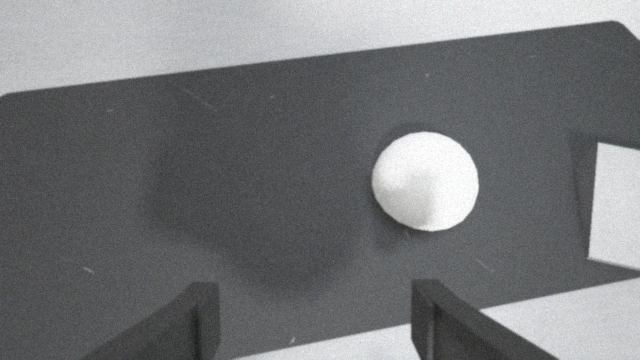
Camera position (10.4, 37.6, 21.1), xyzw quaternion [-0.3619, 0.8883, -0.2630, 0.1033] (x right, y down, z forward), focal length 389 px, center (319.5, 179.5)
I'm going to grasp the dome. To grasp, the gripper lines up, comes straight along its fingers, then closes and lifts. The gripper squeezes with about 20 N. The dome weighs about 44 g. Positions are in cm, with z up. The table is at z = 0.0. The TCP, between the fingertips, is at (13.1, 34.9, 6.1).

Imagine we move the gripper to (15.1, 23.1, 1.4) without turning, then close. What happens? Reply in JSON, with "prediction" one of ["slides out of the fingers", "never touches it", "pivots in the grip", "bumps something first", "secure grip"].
{"prediction": "secure grip"}

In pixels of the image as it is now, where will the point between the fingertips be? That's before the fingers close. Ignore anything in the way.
(426, 167)

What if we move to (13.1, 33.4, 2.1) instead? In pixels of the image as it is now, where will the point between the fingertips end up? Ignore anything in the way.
(338, 308)

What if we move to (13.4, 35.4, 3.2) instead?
(302, 331)

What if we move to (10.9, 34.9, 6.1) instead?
(359, 354)
